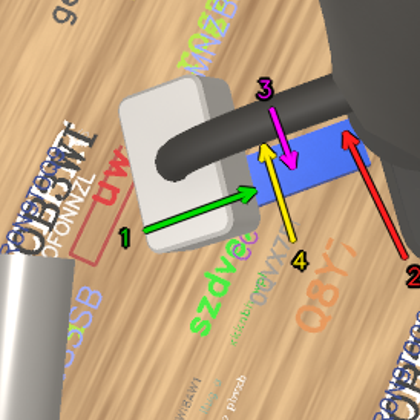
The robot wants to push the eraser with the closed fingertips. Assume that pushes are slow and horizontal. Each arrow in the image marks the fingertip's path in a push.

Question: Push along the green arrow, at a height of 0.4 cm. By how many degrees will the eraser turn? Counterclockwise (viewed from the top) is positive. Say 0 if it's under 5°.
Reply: 0
